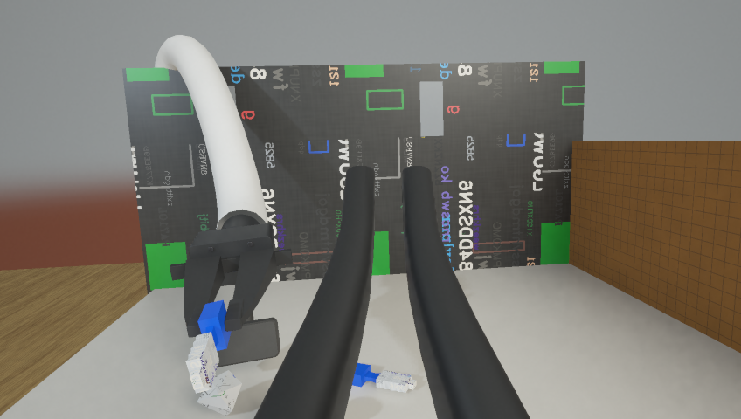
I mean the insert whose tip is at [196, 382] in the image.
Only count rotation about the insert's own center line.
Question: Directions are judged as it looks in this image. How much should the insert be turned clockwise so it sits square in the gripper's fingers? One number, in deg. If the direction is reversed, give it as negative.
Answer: 6

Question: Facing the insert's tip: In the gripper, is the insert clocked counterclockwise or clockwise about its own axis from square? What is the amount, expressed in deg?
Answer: 6° counterclockwise
